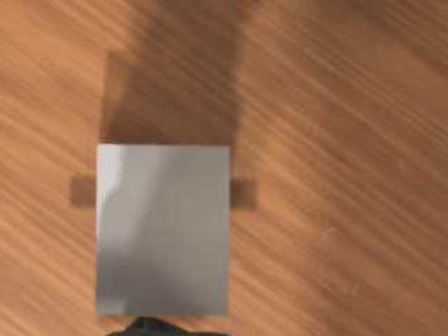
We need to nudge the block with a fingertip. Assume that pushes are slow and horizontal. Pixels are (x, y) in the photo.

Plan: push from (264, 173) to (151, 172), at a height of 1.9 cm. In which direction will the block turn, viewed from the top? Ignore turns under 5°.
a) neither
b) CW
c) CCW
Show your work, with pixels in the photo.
In the photo, it goes mostly left.
The center of mass is at (153, 226).
The push's line passes above the center of mass.
Pushing left, above the center of mass, turns it counterclockwise.
Answer: c
